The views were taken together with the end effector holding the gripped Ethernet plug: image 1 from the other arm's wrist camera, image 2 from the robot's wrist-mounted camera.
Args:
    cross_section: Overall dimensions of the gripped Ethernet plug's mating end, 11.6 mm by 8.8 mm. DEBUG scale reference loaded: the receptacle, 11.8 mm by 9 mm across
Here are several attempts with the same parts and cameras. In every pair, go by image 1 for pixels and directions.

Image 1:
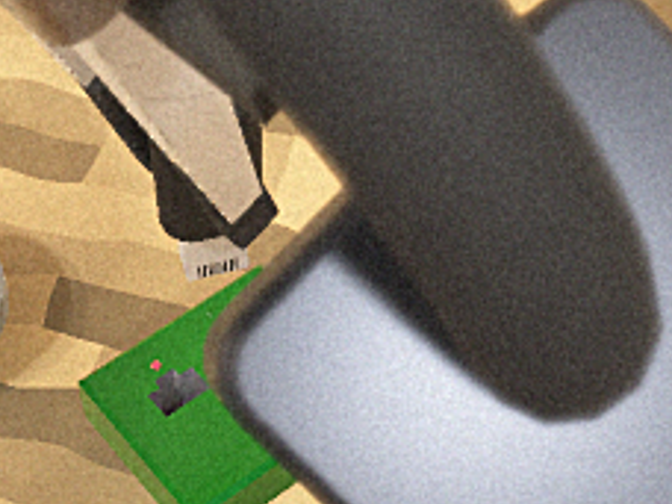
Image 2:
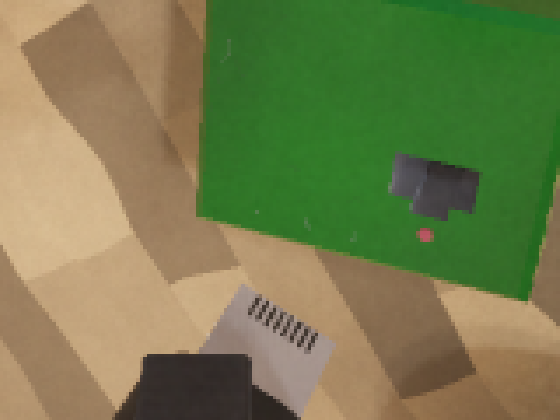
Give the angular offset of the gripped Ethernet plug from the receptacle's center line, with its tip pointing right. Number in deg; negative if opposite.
0

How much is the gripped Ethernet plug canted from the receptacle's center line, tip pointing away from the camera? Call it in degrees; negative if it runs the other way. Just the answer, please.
0

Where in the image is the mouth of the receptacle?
(179, 391)

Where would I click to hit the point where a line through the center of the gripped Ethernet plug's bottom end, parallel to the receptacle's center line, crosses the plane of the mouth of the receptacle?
(222, 388)

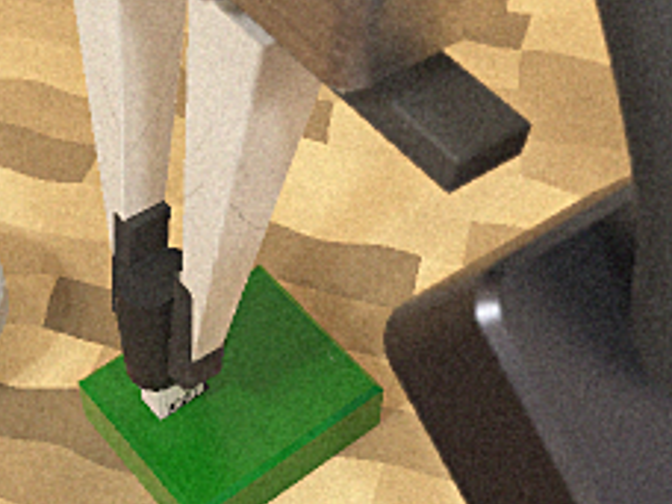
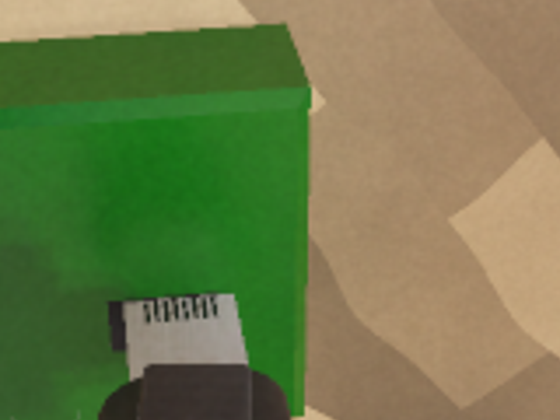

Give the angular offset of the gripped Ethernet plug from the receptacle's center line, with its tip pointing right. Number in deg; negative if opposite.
0

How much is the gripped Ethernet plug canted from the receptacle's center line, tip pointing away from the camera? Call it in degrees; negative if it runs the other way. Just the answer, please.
0

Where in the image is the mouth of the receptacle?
(179, 391)

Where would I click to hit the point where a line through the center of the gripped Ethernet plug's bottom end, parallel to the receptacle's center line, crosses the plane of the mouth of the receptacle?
(173, 395)

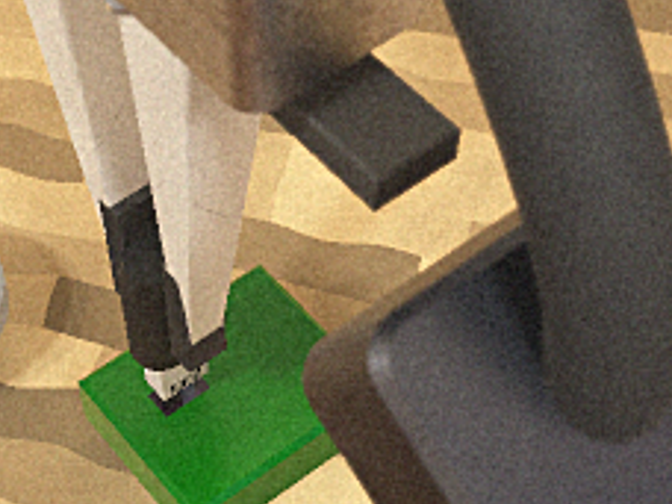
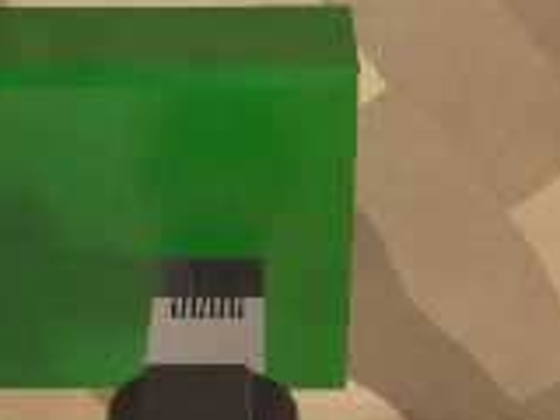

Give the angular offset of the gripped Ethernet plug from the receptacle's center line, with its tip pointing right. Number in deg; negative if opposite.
0

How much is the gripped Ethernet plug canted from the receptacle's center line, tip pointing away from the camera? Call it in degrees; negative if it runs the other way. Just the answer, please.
0

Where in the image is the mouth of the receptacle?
(179, 391)

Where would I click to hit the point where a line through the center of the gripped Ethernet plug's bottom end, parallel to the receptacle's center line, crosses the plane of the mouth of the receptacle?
(179, 391)

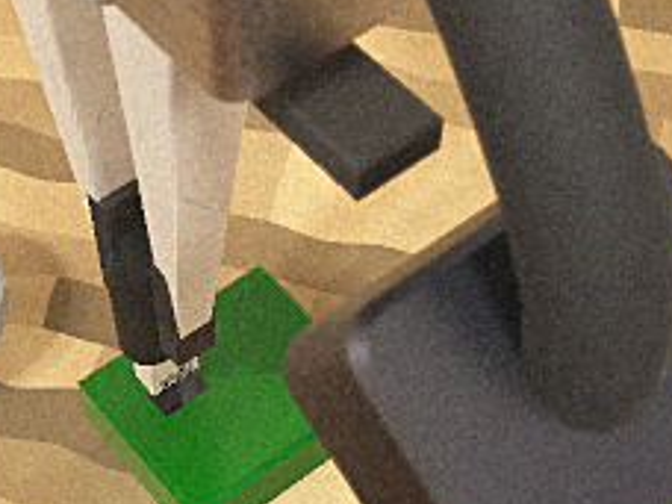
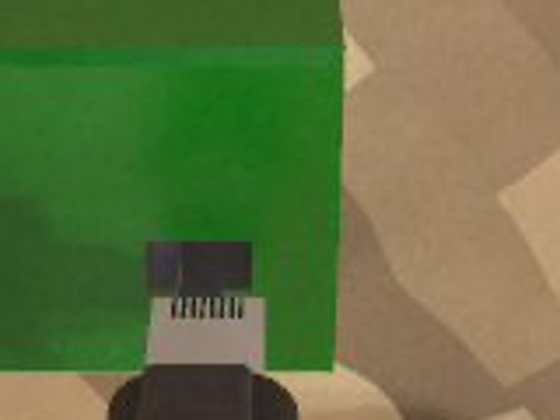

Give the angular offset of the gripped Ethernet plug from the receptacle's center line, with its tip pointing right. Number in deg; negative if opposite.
0

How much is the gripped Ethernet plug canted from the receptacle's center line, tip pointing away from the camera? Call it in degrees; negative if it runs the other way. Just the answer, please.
0

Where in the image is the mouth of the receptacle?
(179, 391)

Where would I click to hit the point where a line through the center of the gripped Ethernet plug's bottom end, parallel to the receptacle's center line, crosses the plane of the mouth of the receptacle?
(169, 390)

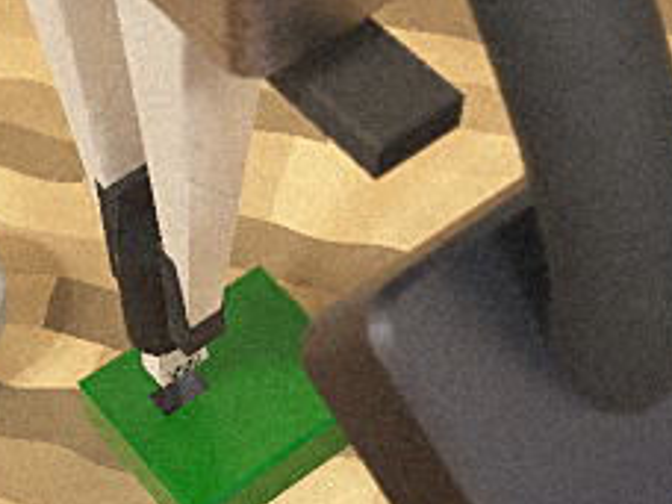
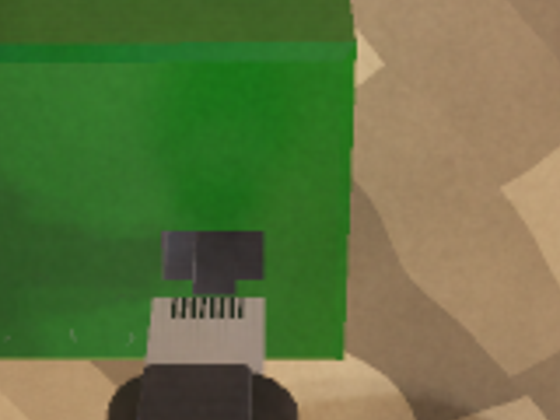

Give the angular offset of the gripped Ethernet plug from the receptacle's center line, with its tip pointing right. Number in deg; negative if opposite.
0

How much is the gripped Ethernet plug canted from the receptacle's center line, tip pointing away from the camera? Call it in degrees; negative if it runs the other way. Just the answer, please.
0

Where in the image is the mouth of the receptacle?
(179, 391)

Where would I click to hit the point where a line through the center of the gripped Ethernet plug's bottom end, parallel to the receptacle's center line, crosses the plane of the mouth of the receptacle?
(179, 391)
